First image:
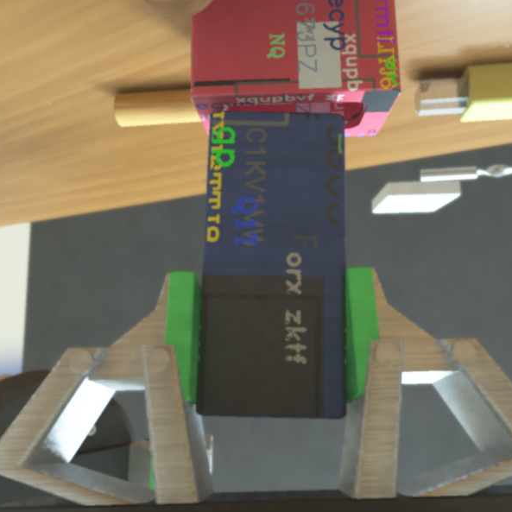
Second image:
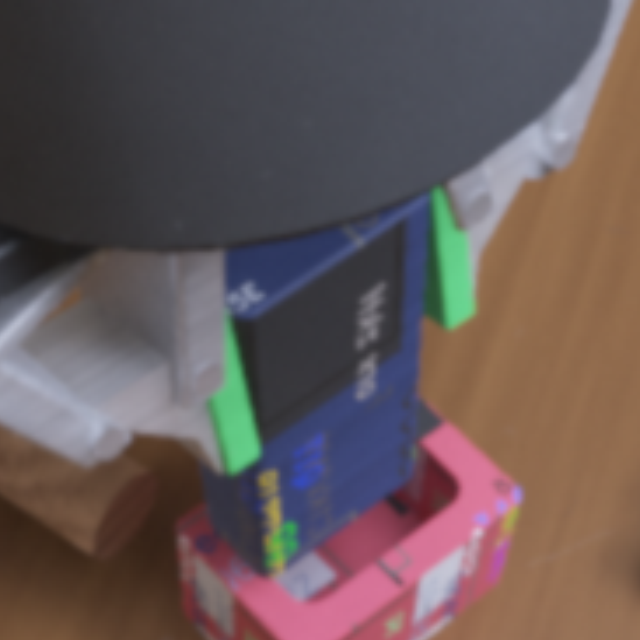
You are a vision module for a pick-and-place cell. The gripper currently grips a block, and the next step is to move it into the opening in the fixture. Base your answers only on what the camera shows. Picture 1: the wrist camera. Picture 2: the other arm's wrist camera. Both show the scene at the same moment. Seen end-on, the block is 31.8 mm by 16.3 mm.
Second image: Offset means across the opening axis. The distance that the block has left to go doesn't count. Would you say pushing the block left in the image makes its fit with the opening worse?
Yes
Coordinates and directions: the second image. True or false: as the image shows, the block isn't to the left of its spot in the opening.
False
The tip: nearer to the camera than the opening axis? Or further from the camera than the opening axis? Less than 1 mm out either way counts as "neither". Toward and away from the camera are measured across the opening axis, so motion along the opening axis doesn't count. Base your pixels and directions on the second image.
neither
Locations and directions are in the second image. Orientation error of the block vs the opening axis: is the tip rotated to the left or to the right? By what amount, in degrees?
Right, 2.8°
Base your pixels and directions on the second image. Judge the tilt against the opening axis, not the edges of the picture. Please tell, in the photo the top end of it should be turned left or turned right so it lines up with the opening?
right
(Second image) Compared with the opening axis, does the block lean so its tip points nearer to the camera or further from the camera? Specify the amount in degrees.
Further, 0.9°
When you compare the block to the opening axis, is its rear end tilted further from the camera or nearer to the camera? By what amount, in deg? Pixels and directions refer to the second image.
Nearer, 0.9°
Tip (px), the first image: (277, 123)
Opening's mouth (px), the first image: (294, 118)
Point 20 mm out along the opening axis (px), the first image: (296, 194)
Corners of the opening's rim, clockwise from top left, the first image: (220, 105), (370, 101), (357, 129), (229, 132)
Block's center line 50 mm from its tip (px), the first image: (272, 332)
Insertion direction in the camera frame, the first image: [-0.02, -0.99, 0.17]
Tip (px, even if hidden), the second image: (311, 496)
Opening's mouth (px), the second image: (350, 509)
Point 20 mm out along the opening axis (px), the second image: (356, 439)
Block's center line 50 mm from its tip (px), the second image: (303, 300)
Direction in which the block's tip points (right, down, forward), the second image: [0.04, 0.46, 0.89]
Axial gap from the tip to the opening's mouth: 2.9 mm
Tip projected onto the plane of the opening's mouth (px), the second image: (310, 506)
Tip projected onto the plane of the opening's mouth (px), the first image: (276, 112)
